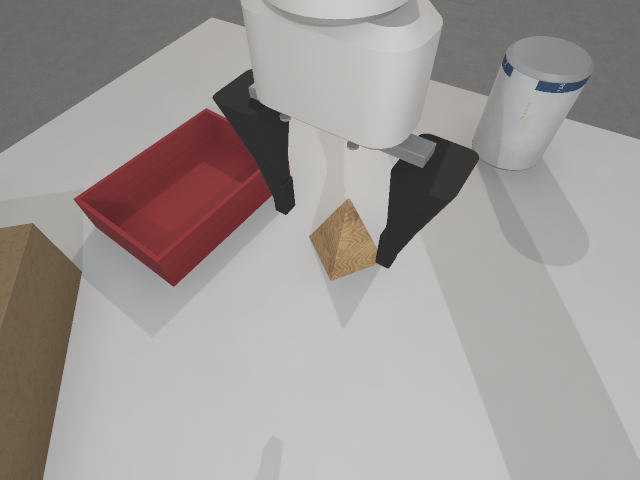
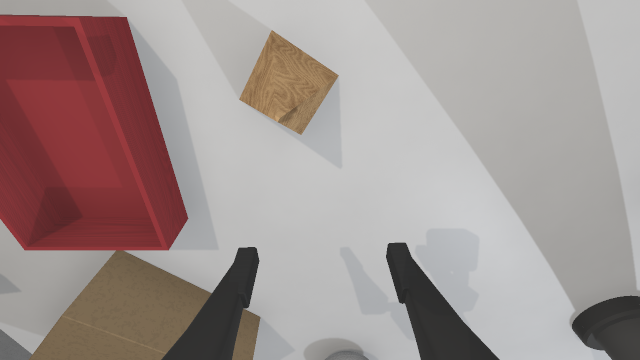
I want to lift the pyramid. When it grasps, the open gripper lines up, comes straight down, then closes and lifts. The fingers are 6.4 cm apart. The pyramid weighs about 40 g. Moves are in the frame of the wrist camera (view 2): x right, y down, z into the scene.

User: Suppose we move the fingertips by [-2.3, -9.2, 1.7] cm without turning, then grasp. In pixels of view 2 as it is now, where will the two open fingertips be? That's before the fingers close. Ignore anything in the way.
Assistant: [223, 82] and [337, 79]

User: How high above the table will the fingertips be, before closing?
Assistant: 4.1 cm

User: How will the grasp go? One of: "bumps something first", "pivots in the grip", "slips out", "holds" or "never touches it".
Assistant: slips out

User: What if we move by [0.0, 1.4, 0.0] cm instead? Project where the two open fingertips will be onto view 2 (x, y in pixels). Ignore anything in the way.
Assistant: [258, 282] and [386, 278]

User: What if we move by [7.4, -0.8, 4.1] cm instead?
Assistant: [386, 224] and [485, 221]
